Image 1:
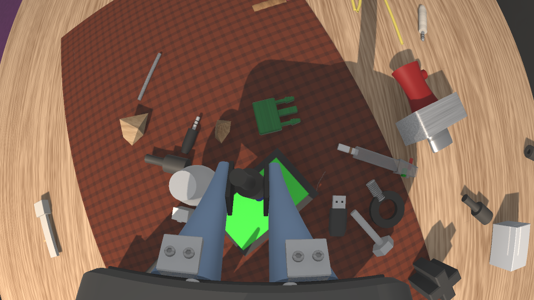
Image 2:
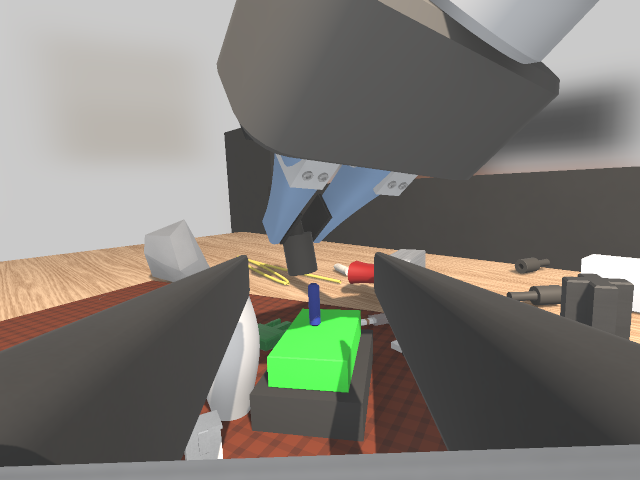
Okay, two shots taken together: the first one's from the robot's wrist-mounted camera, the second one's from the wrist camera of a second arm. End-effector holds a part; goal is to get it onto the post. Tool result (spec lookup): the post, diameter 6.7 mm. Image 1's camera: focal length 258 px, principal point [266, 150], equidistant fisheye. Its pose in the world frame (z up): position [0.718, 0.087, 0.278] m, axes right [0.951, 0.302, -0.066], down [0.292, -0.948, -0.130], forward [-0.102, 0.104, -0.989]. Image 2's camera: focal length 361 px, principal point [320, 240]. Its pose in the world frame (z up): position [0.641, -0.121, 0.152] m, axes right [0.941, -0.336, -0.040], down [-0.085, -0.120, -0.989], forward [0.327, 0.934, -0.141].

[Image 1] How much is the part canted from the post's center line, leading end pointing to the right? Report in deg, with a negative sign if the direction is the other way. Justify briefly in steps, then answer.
Leading end at [255, 186]
30 mm back along its center line: [245, 181]
If it were straight, that would be at [249, 187]
The difference has a component of 4.1 px to the left
At about 1.76 px/mm, that's 4.1 / 1.76 = 2.3 mm
Its tail end leans asin(2.3 / 30) = 4° that way, so its leading end points to the right
So: 4

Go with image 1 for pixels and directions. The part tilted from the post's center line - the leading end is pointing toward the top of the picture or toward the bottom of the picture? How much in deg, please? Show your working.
Leading end at [255, 186]
30 mm back along its center line: [245, 181]
If it were straight, that would be at [249, 187]
The difference has a component of 5.9 px toward the top of the picture
At about 1.77 px/mm, that's 5.9 / 1.77 = 3.3 mm
Its tail end leans asin(3.3 / 30) = 6° that way, so its leading end points toward the bottom of the picture
So: down, 6 degrees

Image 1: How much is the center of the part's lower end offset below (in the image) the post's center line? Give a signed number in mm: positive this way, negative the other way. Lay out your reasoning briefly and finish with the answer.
Leading end at [255, 186], post at [258, 196]
Gap along the axis ≈ 6.0 mm
Pushed straight on, it lands at [256, 186]
Its miss has a component of 10.3 px toward the top of the picture
Scale that way ≈ 1.42 px/mm
Offset = 10.3 / 1.42 = 7.3 mm
So: -7.3
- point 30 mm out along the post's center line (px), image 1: [253, 199]
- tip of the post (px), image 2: [313, 283]
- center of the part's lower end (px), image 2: [303, 272]
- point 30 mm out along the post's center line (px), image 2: [311, 232]
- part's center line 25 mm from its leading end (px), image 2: [295, 230]
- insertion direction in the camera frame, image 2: [0.04, 0.99, 0.14]
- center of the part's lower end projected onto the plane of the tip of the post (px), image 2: [303, 282]
